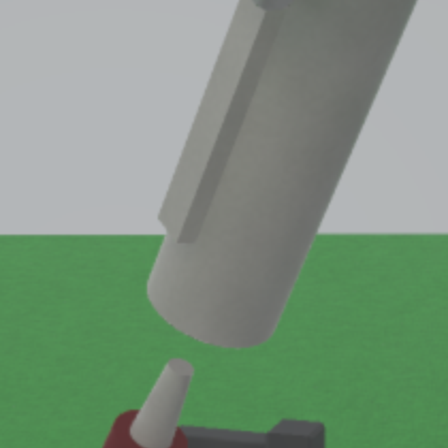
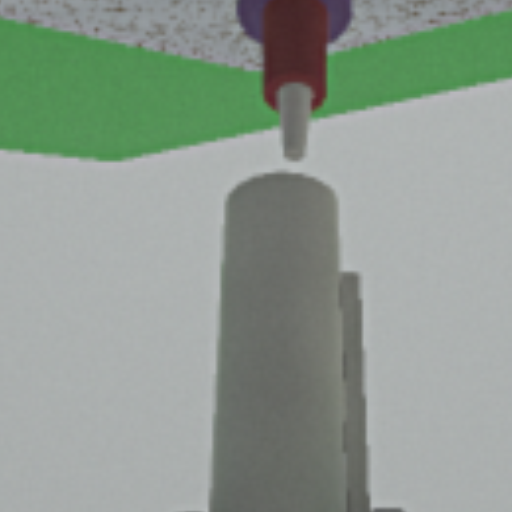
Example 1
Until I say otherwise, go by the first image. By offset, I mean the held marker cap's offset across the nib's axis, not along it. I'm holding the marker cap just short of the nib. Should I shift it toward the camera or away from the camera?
I should shift it toward the camera.

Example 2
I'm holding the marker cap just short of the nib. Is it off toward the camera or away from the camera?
It's off away from the camera.

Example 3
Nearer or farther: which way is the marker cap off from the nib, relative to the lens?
Farther
